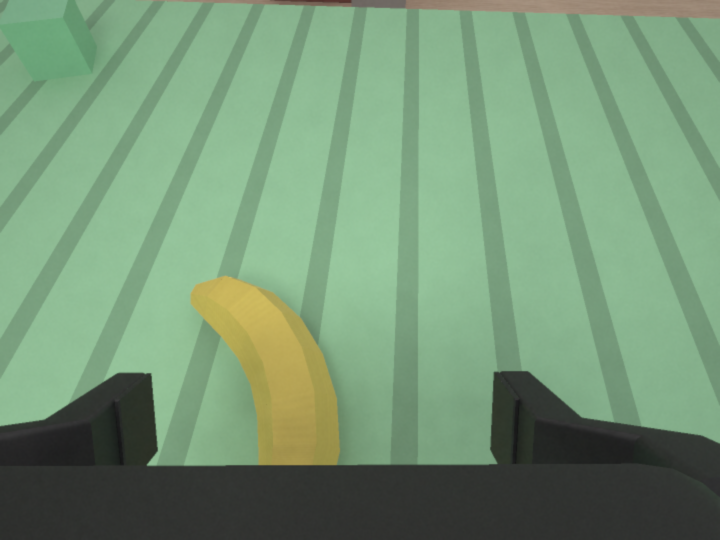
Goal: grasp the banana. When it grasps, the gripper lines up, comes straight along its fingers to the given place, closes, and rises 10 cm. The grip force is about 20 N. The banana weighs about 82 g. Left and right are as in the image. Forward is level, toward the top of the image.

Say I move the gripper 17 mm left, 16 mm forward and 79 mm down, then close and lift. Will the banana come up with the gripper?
Yes.

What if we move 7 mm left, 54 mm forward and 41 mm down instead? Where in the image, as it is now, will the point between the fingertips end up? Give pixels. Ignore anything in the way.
[320, 311]

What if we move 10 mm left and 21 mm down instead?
[295, 434]

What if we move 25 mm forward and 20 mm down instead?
[331, 355]

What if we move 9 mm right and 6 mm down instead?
[359, 418]
